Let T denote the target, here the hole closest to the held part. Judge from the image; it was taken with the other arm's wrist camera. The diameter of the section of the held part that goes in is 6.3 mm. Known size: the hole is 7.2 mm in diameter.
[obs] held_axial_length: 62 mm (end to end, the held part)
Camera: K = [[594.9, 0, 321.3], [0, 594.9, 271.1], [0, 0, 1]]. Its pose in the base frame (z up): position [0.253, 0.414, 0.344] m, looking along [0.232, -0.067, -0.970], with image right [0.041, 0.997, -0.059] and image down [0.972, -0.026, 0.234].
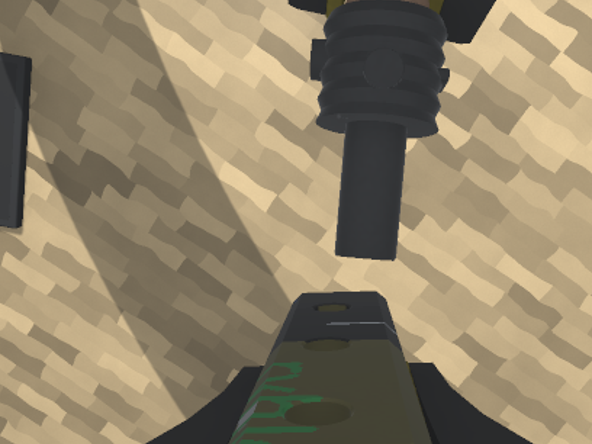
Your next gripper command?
Tilt the held part's back end 7° left and 6° toward the camera, pivoting on its tip. Shift the held part 5.5 mm left. Then slide it straight in.
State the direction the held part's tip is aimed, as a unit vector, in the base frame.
[0.97, -0.11, 0.19]
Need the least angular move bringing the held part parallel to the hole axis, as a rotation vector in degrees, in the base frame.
[-1, 6, 6]
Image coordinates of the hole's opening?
[317, 410]
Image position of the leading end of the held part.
[365, 258]
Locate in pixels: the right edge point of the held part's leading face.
[395, 260]
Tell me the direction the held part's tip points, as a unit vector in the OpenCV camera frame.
[-0.08, 1.00, 0.05]
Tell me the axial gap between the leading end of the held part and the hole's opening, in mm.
16.2
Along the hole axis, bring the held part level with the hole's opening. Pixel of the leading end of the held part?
[368, 409]
